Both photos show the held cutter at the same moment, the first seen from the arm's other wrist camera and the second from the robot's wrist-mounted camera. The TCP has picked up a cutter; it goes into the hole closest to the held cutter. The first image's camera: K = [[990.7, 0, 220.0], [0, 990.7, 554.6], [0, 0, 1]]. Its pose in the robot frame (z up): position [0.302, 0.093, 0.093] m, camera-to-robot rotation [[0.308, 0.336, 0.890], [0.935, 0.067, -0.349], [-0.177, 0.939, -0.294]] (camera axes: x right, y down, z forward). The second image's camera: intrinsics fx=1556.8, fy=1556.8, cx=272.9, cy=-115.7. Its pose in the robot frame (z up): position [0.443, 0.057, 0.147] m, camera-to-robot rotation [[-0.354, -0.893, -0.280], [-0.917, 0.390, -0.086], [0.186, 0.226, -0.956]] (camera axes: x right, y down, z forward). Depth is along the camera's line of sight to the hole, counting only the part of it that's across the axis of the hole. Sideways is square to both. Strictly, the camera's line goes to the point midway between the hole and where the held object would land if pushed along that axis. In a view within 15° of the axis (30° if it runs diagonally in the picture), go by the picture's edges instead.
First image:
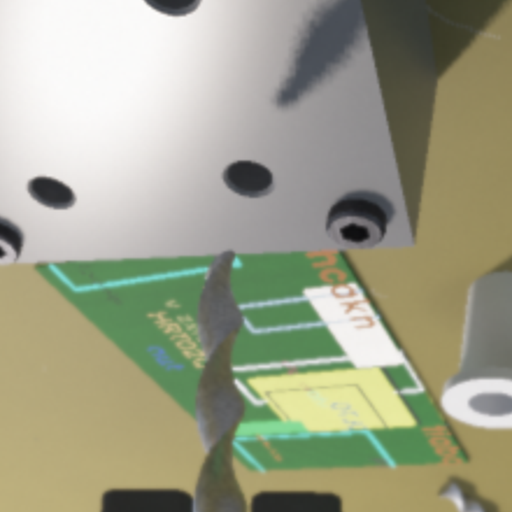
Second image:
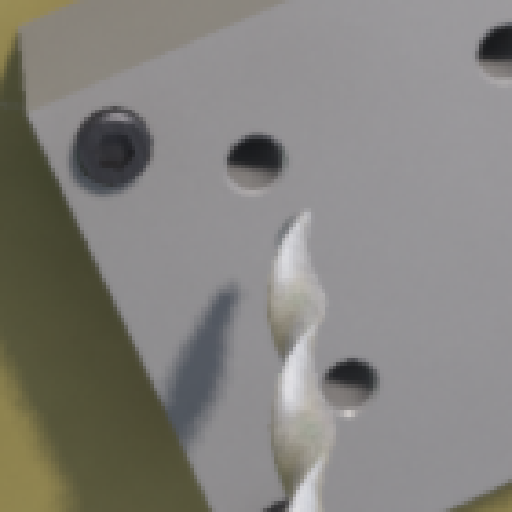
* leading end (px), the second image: [293, 230]

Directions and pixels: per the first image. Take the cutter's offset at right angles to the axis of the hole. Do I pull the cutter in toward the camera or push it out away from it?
Push it out away from the camera, 0.6 mm.

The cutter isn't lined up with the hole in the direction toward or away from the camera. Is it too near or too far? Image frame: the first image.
Too near
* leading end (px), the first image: [220, 266]
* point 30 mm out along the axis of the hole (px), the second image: [331, 340]
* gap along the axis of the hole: 11.5 mm

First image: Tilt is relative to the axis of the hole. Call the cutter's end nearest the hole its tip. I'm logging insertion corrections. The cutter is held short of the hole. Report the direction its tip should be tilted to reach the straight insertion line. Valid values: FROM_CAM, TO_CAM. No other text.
TO_CAM

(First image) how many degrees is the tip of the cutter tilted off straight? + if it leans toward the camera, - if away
-18.6°
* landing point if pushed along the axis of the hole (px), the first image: [239, 173]
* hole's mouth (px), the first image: [249, 179]
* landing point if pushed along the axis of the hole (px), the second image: [267, 171]
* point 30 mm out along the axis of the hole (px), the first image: [197, 433]
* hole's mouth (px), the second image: [255, 165]

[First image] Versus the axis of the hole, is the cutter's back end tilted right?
yes

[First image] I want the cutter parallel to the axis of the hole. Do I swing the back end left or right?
left
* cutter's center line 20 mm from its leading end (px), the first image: [220, 410]

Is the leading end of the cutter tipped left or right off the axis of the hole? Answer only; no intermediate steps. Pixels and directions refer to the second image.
right

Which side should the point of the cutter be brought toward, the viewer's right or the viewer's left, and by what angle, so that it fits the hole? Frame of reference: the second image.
The viewer's left, 14.9°

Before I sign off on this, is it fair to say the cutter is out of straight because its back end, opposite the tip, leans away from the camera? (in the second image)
Yes
